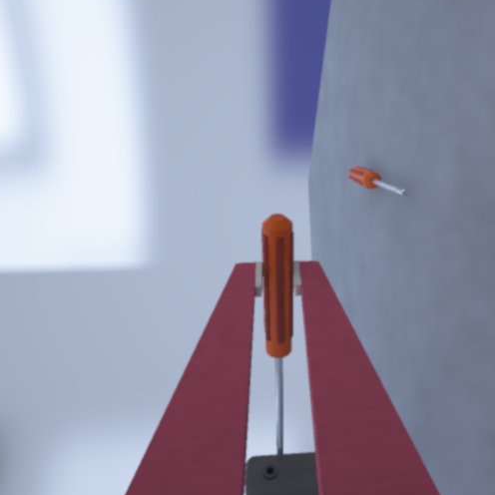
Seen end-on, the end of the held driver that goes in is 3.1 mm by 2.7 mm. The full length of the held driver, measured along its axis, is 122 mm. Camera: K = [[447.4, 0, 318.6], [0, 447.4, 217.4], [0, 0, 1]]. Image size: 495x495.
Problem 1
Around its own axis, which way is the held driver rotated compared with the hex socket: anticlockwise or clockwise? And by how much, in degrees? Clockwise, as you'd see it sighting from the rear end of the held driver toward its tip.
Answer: Unclear from this view: probably between 18° clockwise and 17° anticlockwise. I'd look again from closer, or from another side.
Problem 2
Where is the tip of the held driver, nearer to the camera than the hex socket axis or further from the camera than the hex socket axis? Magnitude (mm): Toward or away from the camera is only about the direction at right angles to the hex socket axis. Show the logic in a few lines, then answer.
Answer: Tip at (280, 459), hex socket at (270, 470)
Gap along the axis ≈ 5.5 mm
Pushed straight in, it lands at (280, 467)
Its miss has a component of 2.3 px further from the camera
Scale that way ≈ 2.09 px/mm
Offset = 2.3 / 2.09 = 1.1 mm
Answer: 1.1 mm further
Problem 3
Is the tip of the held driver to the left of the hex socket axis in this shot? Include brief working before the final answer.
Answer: Tip at (280, 459), hex socket at (270, 470)
Gap along the axis ≈ 5.5 mm
Pushed straight in, it lands at (280, 467)
Its miss has a component of 10.1 px to the right
Scale that way ≈ 2.22 px/mm
Offset = 10.1 / 2.22 = 4.5 mm
Answer: no
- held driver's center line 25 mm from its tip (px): (279, 421)
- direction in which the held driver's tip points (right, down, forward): [-0.03, 0.89, 0.45]
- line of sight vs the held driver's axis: 35°
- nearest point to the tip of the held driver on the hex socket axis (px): (270, 462)
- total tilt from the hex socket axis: 0°
